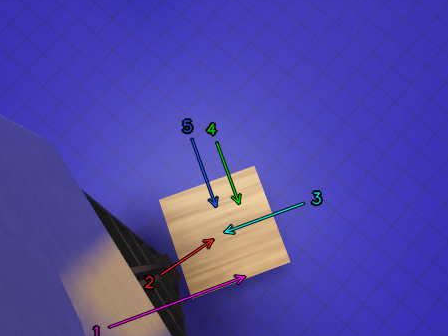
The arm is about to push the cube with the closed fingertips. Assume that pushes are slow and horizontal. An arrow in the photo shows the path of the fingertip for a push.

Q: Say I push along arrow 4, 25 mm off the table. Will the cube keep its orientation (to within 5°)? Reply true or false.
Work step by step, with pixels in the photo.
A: The push goes from (216, 142) to (238, 203).
In the photo, it goes mostly down.
The center of mass is at (225, 231).
The push's line passes right of the center of mass.
Pushing down, right of the center of mass, turns it clockwise.
Answer: false
